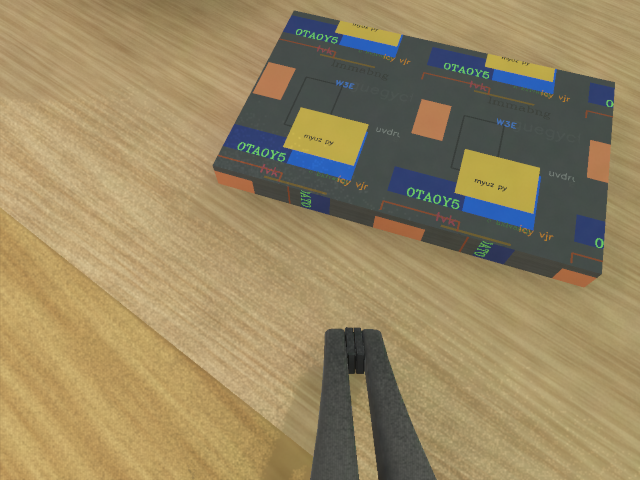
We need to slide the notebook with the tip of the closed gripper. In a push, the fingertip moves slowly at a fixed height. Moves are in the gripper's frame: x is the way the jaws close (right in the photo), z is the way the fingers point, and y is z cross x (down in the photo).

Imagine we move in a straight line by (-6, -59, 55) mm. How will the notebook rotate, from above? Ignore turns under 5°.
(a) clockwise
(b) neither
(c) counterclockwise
a
